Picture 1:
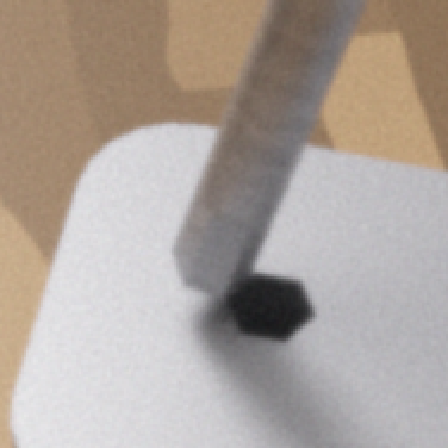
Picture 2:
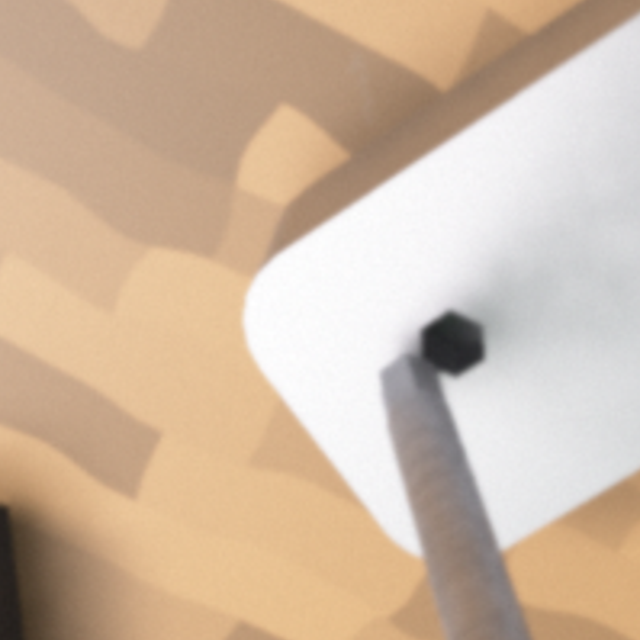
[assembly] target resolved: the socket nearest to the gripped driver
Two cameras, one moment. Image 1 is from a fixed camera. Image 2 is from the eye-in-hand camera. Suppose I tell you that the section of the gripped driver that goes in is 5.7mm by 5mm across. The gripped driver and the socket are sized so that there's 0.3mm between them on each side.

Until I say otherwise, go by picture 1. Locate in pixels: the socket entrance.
(270, 306)
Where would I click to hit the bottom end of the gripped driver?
(210, 266)
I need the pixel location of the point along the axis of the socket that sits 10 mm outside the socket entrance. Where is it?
(278, 217)
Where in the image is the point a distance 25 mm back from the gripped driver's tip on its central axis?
(290, 66)
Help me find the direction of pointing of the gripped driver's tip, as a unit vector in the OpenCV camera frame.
[-0.16, 0.43, 0.89]
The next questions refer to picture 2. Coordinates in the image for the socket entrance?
(452, 344)
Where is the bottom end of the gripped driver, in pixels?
(407, 382)
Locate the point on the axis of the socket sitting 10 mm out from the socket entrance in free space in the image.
(444, 389)
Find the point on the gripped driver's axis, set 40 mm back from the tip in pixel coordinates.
(467, 571)
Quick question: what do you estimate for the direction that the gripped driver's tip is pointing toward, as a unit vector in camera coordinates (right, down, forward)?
[-0.15, -0.53, 0.84]
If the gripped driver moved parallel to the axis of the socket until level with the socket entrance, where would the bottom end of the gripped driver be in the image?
(410, 368)
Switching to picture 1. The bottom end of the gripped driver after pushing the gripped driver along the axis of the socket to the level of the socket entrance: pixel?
(208, 292)
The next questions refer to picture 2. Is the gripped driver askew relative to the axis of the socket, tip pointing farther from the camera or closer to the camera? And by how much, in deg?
Farther, 5 degrees
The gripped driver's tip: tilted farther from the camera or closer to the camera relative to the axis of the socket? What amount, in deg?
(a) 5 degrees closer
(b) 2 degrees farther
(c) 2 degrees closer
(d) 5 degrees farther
d
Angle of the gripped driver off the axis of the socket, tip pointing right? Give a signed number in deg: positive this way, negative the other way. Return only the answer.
-11
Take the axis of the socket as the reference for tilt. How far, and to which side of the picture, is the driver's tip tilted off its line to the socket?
11° to the left
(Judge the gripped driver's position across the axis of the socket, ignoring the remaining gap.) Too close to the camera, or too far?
Too far.
